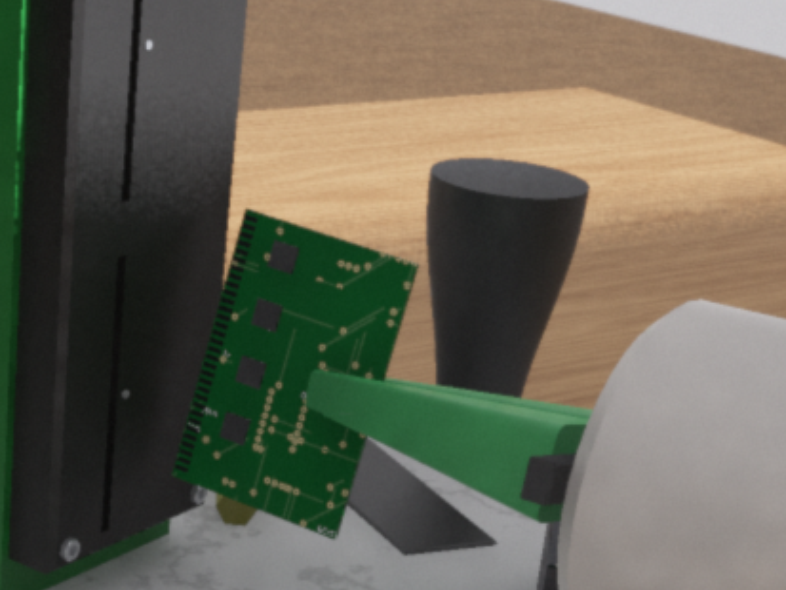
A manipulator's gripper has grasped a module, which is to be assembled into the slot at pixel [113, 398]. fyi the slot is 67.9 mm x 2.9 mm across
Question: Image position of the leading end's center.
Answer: (209, 344)
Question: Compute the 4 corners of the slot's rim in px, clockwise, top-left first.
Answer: (117, 257), (126, 254), (108, 529), (100, 533)
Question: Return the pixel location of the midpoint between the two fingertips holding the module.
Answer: (321, 387)
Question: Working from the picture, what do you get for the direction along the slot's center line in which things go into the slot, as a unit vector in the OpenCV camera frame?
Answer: [-0.80, -0.31, 0.51]
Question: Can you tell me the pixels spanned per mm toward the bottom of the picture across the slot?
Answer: 4.3
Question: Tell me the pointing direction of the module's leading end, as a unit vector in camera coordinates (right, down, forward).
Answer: [-0.86, -0.35, 0.38]
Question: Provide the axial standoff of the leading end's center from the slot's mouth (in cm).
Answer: 0.6
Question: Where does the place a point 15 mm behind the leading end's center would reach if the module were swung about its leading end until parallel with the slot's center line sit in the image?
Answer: (259, 360)
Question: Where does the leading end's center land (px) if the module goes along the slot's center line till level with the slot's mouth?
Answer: (189, 337)
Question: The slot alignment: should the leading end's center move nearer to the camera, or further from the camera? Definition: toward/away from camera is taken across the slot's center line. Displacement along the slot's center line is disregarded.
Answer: Nearer
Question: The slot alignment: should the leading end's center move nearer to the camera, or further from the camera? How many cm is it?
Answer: 2.2 cm nearer
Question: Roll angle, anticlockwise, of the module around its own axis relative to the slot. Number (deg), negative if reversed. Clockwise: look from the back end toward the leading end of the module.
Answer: -13.8
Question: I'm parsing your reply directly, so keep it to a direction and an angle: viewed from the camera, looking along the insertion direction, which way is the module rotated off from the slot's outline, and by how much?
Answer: clockwise 13.8°
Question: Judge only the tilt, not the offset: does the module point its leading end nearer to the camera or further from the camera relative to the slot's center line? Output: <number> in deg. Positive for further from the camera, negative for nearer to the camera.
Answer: -8.3
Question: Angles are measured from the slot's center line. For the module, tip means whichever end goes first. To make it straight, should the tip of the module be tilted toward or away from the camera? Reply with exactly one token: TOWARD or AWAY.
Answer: AWAY
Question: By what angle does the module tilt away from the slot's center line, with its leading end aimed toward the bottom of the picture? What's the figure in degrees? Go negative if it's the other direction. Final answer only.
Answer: -1.5
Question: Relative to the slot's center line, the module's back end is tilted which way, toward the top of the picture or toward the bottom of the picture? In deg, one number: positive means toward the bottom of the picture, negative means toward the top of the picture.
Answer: +1.5
